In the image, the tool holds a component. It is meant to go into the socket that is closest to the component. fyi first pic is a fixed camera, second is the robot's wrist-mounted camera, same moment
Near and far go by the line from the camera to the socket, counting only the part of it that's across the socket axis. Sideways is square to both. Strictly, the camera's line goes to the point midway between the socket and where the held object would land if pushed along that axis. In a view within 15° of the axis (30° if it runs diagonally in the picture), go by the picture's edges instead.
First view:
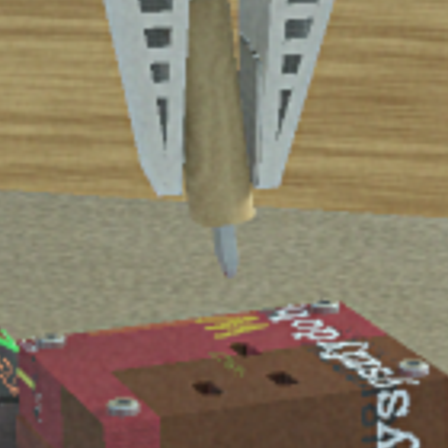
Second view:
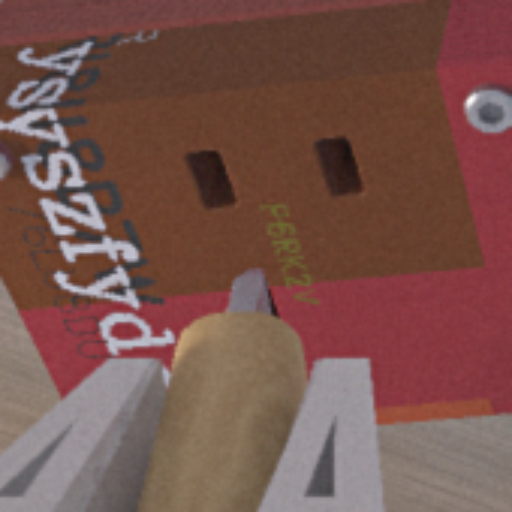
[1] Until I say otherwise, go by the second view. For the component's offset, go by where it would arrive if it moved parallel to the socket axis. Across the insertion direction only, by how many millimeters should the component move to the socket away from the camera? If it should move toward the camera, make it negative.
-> +2 mm
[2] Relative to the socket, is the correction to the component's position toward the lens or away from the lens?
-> Away from the lens
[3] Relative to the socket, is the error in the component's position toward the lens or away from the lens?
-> Toward the lens
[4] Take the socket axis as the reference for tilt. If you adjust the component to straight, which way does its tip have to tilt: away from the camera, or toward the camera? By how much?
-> Toward the camera, 4.4 degrees
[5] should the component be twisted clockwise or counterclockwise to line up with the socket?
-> counterclockwise
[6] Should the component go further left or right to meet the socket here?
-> right
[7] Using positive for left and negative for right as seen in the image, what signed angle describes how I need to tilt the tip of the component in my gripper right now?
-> -5.3°
